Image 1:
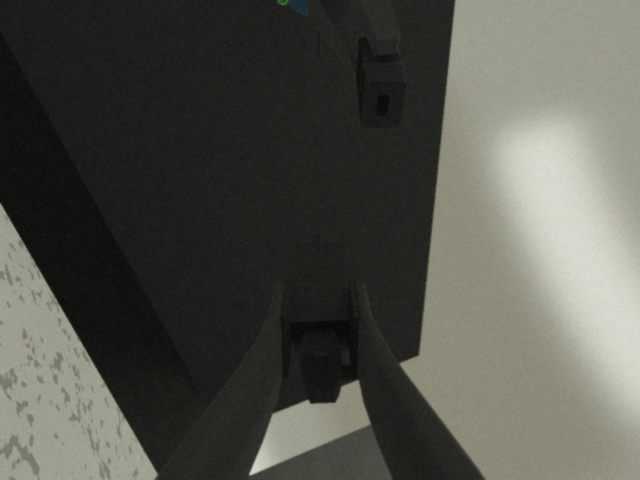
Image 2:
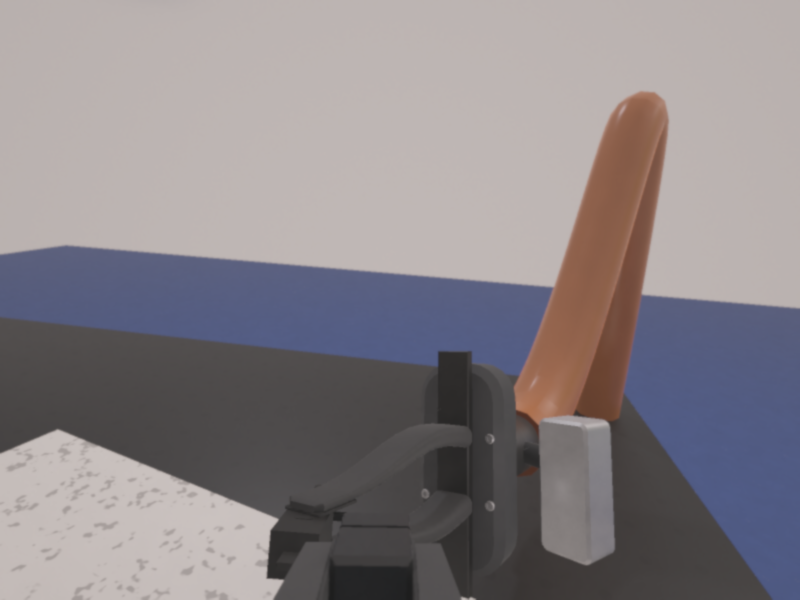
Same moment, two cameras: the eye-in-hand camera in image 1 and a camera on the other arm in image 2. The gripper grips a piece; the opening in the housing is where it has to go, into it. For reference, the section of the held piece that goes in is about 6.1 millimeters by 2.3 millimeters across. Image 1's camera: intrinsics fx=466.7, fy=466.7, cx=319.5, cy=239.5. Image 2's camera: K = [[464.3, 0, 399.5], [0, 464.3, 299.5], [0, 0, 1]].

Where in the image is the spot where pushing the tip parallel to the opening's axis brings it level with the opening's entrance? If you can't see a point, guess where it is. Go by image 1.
(317, 173)
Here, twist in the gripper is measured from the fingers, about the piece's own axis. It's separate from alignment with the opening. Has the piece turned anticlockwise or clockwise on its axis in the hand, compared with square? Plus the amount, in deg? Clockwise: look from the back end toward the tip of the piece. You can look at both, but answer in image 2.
2° anticlockwise
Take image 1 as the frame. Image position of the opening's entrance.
(382, 105)
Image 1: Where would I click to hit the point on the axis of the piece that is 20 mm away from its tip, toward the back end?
(319, 300)
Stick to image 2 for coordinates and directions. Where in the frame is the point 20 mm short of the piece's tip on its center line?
(303, 538)
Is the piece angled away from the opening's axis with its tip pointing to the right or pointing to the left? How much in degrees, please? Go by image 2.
3° left
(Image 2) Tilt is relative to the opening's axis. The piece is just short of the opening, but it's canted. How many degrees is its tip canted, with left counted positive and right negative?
+3°
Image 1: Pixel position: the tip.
(317, 241)
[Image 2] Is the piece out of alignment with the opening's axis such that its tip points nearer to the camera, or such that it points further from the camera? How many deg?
2° further
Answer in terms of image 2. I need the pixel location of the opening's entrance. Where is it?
(375, 539)
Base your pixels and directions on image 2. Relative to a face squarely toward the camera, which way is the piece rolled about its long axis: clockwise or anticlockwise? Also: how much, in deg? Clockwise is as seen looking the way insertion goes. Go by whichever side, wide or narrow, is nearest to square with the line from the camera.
28° clockwise
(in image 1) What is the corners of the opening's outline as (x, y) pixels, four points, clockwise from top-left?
(378, 95), (389, 94), (386, 115), (375, 115)
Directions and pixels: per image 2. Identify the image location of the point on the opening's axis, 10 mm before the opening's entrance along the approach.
(377, 523)
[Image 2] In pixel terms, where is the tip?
(286, 567)
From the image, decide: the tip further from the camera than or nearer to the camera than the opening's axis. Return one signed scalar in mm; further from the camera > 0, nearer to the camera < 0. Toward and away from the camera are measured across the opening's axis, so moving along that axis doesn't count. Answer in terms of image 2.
25.5
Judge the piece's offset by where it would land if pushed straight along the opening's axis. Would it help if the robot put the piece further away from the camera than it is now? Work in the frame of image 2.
No
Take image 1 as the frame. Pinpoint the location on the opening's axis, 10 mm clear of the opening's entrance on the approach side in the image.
(386, 128)
